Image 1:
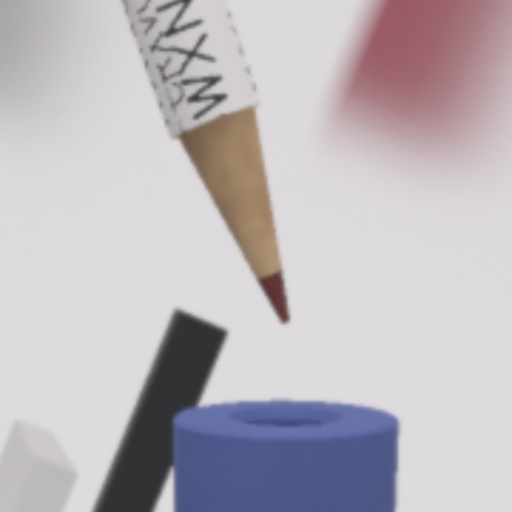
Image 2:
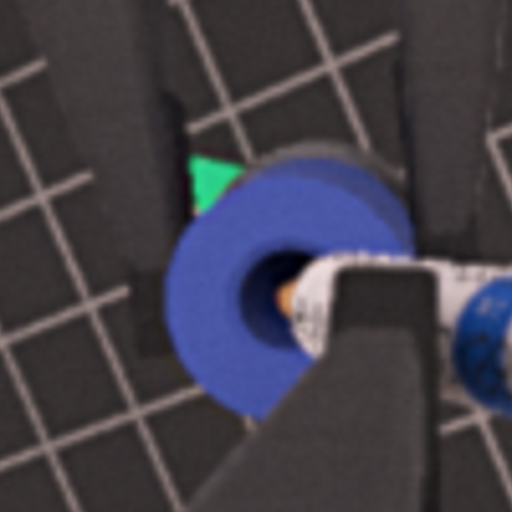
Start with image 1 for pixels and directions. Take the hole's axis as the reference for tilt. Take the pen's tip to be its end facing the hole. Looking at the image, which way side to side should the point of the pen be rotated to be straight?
Left
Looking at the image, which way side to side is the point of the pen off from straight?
Right
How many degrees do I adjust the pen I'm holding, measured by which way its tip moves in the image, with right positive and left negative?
-20°
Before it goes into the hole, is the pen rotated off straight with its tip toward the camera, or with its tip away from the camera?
It's rotated with its tip away from the camera.
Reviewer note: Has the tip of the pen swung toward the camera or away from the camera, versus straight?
The tip has swung 2° away from the camera.
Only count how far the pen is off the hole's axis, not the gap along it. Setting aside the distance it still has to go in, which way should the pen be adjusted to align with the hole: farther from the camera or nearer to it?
Farther
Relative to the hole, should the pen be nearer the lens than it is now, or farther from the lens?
Farther
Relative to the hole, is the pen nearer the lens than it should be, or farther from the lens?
Nearer
